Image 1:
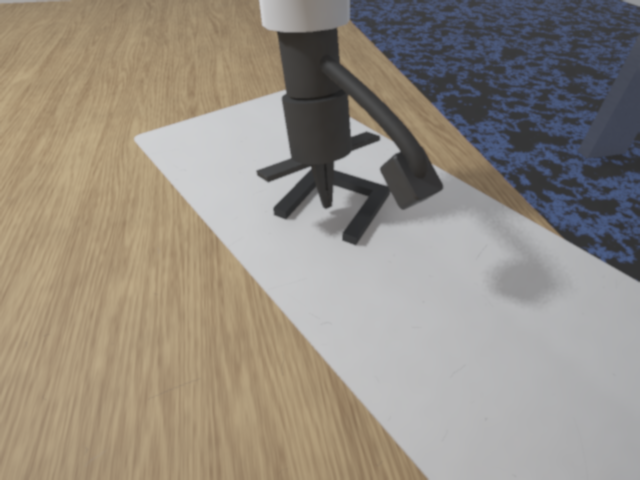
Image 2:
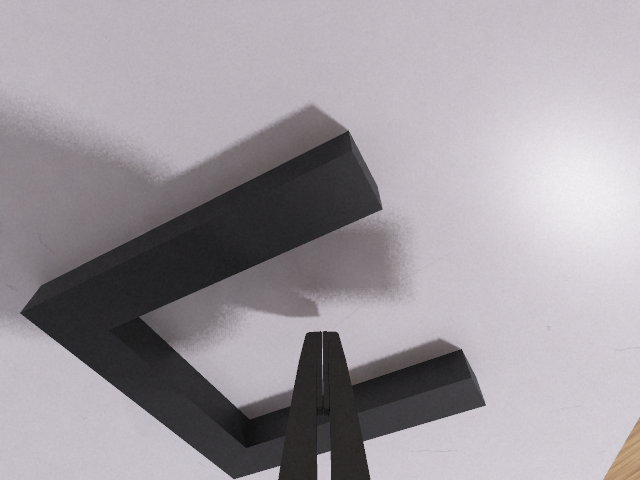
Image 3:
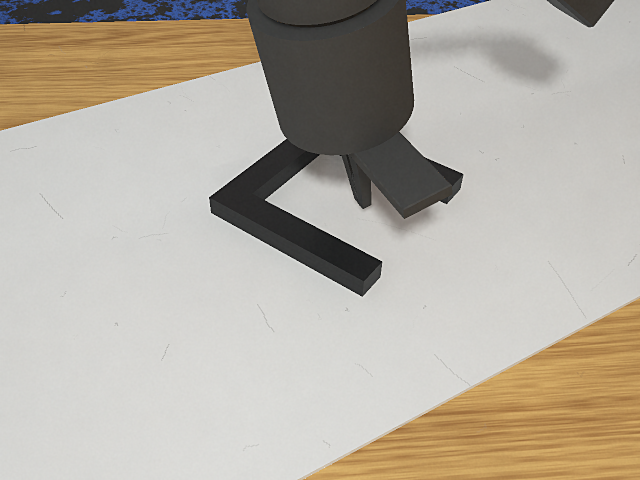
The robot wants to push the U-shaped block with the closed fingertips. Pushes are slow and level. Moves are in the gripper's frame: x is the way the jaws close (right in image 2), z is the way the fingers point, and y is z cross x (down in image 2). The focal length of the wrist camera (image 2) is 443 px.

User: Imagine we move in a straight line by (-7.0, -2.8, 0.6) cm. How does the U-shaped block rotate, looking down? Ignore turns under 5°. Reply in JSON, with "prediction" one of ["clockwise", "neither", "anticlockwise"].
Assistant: {"prediction": "anticlockwise"}

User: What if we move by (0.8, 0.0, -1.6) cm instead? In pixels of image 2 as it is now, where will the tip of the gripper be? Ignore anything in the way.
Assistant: (353, 392)

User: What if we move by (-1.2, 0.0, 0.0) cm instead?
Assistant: (278, 335)
